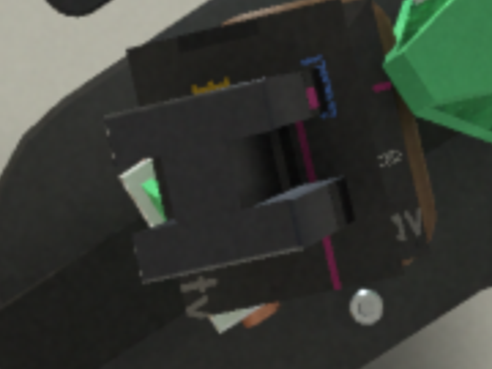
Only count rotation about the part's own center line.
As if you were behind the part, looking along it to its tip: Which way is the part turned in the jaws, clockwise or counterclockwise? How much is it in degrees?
counterclockwise, 20°
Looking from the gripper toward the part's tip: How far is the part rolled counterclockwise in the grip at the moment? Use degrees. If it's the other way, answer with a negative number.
+20
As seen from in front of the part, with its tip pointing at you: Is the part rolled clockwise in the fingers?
yes
